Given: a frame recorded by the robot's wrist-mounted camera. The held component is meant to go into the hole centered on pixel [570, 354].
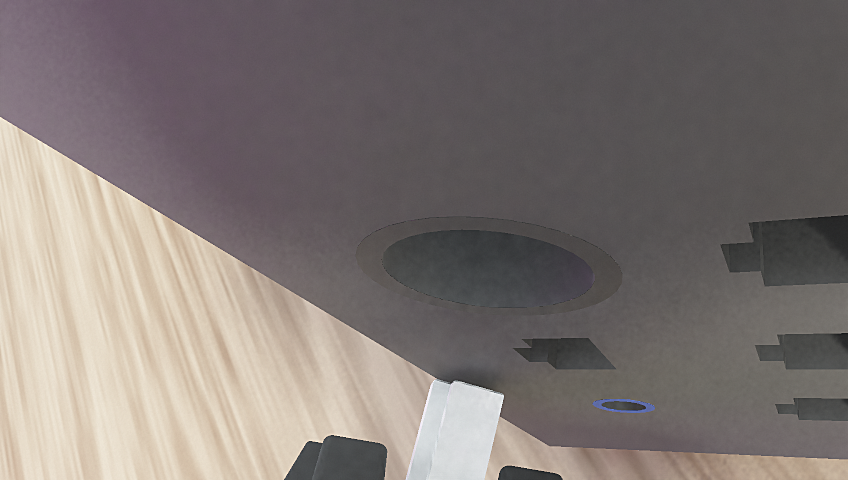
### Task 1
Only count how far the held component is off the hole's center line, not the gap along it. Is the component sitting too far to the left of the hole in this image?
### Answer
Yes
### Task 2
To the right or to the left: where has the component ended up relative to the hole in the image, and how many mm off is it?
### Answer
To the left, 11.3 mm
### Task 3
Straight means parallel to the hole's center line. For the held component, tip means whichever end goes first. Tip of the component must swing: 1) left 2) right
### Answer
1
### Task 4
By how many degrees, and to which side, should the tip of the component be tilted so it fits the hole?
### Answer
9° to the left
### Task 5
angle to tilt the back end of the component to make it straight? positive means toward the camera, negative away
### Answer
+3°
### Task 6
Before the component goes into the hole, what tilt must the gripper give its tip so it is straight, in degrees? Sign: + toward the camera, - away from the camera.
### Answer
-3°
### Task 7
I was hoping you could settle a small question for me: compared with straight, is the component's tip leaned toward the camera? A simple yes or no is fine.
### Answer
Yes
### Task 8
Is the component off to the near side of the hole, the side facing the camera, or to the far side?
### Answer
far
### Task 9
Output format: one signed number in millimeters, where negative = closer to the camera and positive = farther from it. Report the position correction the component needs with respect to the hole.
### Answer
-18.9
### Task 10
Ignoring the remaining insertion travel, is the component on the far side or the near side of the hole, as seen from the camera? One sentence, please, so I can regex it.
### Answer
It is on the far side.
